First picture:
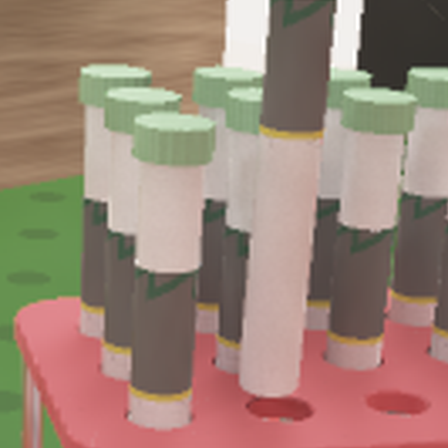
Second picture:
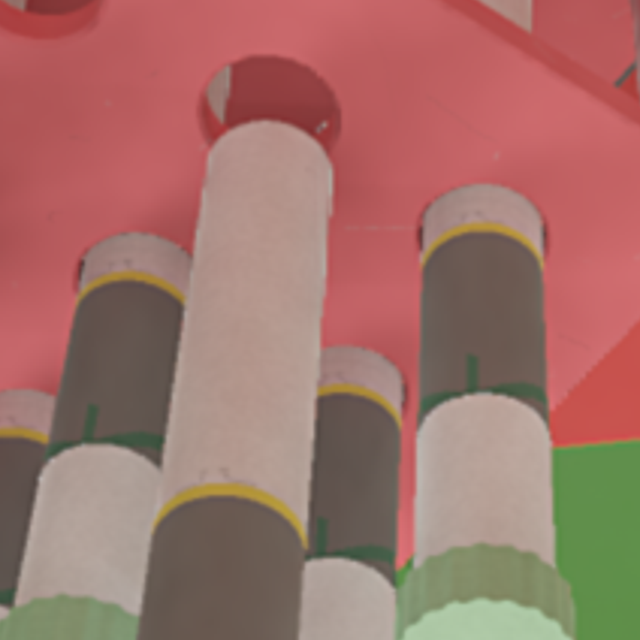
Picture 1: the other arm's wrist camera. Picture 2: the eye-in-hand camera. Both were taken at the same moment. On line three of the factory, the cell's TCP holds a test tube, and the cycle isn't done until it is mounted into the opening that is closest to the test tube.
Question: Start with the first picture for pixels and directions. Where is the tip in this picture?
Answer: (267, 386)
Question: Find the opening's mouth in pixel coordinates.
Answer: (280, 408)
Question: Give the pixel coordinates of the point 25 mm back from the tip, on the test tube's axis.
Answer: (279, 264)
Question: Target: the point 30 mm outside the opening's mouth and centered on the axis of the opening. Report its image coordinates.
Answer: (293, 261)
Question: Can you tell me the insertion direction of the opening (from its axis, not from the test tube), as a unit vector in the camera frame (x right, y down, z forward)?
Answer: [-0.05, 0.93, 0.37]
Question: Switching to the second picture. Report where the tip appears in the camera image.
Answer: (269, 169)
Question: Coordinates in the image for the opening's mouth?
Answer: (269, 117)
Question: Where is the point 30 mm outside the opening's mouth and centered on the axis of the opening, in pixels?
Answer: (246, 317)
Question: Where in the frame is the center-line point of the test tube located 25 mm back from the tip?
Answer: (251, 335)
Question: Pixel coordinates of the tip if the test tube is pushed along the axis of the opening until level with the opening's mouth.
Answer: (272, 148)
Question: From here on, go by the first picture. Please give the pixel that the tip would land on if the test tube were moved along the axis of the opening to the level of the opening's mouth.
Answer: (266, 403)
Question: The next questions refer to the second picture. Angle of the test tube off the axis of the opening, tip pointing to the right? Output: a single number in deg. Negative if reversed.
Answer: 0
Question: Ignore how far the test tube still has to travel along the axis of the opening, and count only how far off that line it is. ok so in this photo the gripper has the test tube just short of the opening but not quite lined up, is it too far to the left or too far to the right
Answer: too far to the right
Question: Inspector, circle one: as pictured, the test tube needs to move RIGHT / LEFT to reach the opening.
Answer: Left
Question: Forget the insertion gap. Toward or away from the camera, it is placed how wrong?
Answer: Too far away from the camera
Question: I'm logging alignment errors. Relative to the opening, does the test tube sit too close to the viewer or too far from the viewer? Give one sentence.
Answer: It sits too far from the viewer.
